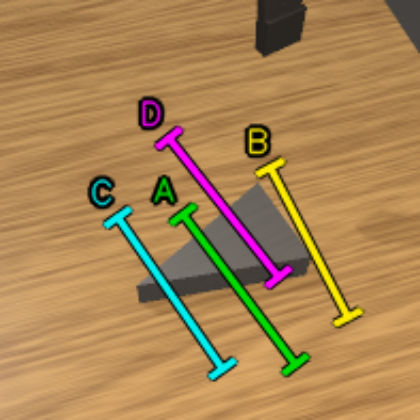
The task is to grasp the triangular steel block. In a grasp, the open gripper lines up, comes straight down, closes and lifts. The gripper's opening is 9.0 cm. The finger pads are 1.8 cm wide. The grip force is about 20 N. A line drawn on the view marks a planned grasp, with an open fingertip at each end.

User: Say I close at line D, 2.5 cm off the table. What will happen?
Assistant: The fingers miss it, and close on air.
